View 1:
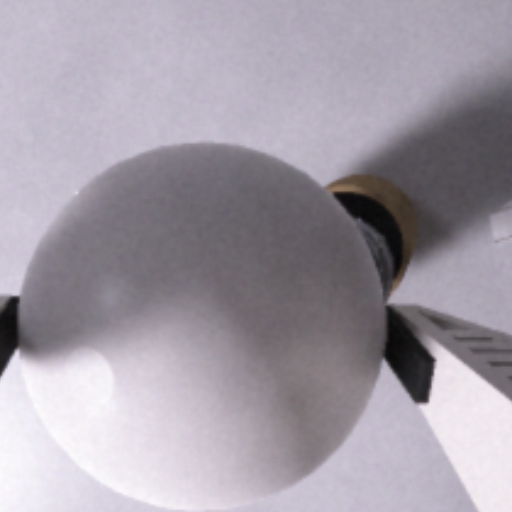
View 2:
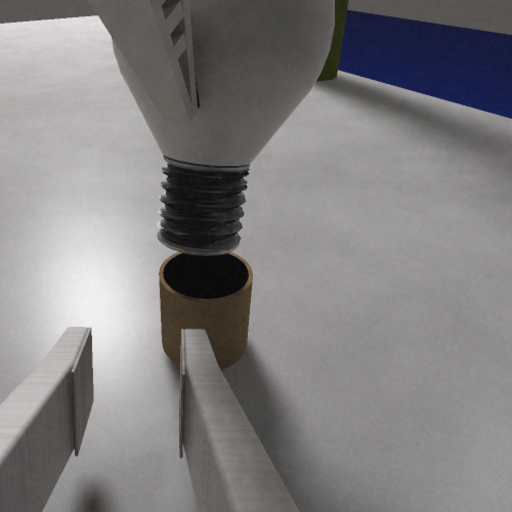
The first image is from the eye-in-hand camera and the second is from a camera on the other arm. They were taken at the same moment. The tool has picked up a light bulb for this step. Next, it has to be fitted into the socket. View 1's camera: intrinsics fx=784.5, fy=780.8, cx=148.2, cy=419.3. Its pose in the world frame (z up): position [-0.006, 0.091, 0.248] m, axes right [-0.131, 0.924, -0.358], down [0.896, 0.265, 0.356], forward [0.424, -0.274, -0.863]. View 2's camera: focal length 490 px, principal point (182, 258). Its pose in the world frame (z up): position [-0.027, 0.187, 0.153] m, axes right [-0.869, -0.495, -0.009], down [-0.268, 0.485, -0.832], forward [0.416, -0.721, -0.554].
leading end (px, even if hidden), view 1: (337, 273)
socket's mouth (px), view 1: (341, 252)
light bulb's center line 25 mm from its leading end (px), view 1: (289, 293)
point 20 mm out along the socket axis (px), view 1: (327, 269)
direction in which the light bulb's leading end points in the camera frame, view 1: [0.56, -0.30, 0.77]
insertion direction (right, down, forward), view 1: [0.36, -0.36, 0.86]
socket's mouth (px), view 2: (205, 272)
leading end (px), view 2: (197, 241)
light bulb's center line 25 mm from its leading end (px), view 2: (206, 159)
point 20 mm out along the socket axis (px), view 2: (206, 217)
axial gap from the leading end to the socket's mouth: 12 mm
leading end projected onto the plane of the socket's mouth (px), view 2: (197, 272)
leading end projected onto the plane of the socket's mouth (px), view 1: (345, 263)

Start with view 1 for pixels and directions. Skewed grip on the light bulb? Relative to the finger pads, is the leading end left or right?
right

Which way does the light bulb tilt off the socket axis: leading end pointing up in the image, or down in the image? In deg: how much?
0.9° down

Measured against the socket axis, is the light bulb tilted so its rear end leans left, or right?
left

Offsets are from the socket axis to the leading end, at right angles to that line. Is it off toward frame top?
No

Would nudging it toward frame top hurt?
No
